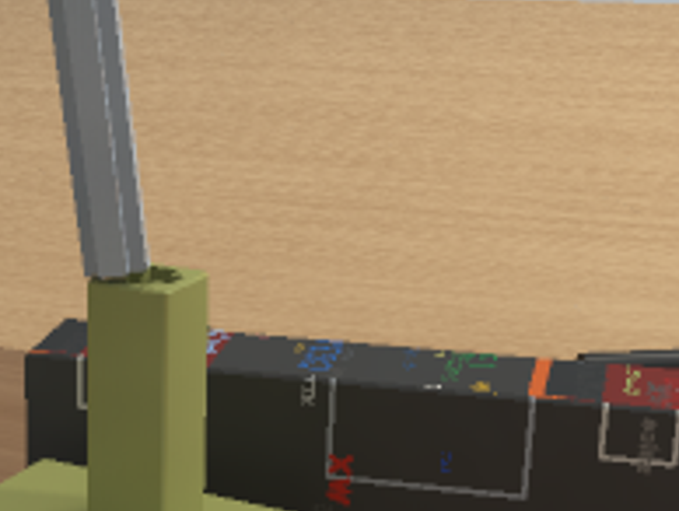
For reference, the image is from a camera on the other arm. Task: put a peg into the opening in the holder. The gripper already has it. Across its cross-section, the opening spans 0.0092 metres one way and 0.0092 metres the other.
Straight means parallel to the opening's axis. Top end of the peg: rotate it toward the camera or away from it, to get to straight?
Toward

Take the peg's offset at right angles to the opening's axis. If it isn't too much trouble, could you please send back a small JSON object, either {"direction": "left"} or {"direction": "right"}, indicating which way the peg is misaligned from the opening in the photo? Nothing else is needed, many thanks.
{"direction": "left"}

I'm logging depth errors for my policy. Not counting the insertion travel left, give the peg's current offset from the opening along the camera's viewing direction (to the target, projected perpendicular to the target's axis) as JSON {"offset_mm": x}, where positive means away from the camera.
{"offset_mm": -3}

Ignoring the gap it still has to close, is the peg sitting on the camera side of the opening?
Yes

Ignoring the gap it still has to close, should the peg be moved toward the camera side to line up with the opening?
No

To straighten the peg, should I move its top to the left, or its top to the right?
Top to the right

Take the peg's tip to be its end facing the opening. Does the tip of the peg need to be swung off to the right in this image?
No.

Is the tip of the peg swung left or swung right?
It's swung right.
